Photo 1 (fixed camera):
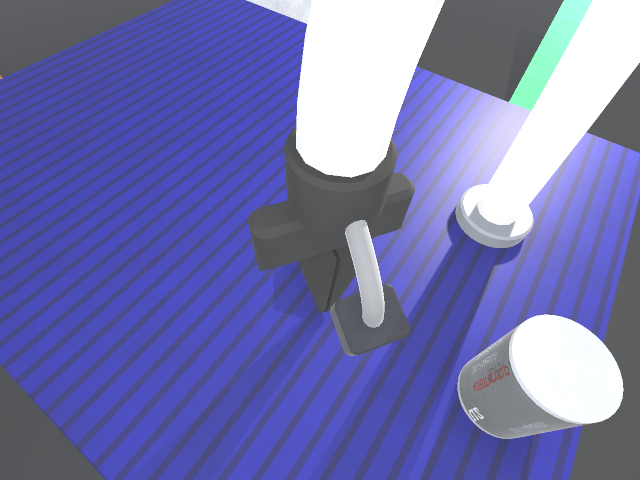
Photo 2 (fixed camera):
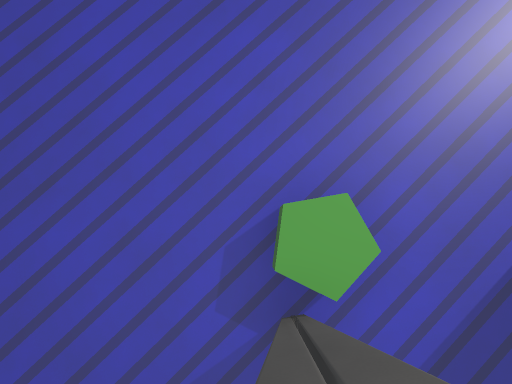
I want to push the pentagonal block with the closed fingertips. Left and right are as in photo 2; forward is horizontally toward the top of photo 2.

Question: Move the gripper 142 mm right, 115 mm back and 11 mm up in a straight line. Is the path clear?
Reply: No
